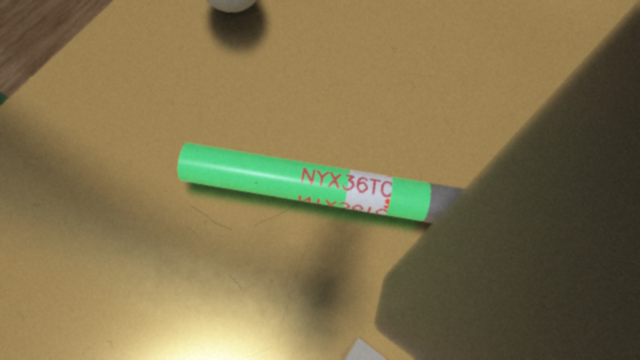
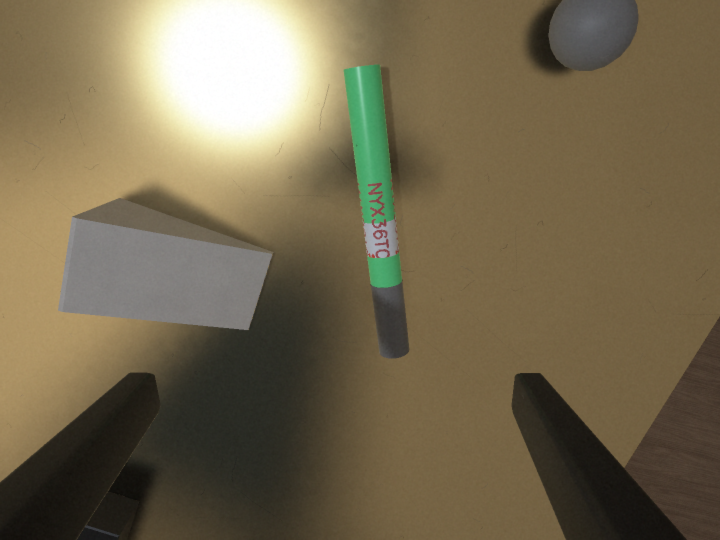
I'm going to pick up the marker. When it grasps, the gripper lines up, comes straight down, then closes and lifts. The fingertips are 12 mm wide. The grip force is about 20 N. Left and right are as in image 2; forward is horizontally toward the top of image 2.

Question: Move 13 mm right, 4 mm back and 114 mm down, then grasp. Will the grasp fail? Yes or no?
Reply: Yes
